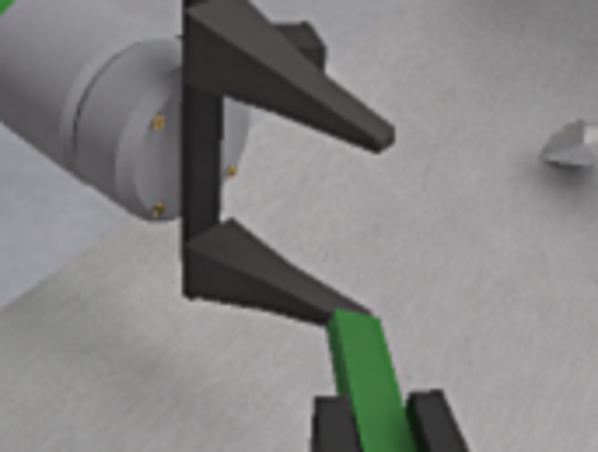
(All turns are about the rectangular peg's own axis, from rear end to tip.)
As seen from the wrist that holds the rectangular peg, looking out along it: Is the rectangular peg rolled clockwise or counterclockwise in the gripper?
clockwise
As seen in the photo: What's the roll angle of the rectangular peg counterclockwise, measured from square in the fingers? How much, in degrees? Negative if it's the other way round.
-16
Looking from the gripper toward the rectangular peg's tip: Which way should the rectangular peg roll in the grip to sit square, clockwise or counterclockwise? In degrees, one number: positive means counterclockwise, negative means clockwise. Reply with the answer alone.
16
